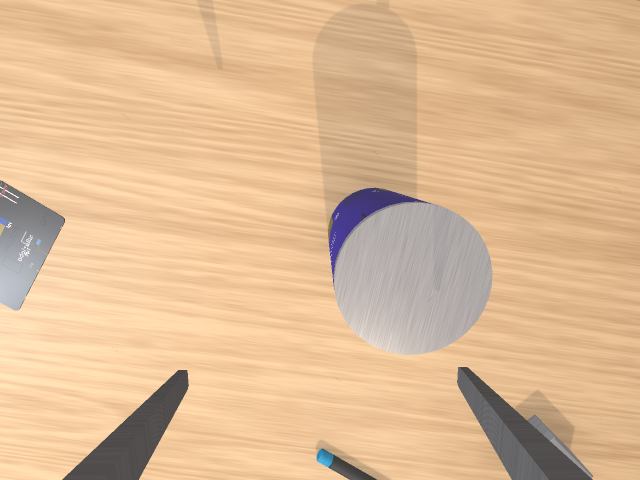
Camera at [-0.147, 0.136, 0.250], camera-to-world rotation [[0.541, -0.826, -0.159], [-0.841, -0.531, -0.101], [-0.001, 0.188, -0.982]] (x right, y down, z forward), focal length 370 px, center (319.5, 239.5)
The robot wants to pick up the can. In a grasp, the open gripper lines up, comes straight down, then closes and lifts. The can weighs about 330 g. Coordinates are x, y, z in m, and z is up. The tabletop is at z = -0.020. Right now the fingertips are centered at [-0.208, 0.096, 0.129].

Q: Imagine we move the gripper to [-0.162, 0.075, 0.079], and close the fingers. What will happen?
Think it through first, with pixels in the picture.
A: Open fingertips: [308, 268] and [512, 266]
Their height above the table: 0.099 m
Way in: clear.
The fingers overlap it by 0.023 m from their tips.
Width at the pads: 0.066 m
Once gripped, the pads press on it head-on.
Weight: about 330 g
Center of mass: [387, 250], 0.000 m horizontally from the middle of where it's gripped
The pads can hold that.
Answer: It's held firmly, and lifts cleanly.

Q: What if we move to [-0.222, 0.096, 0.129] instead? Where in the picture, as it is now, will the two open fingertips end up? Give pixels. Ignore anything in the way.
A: [169, 407] and [434, 404]
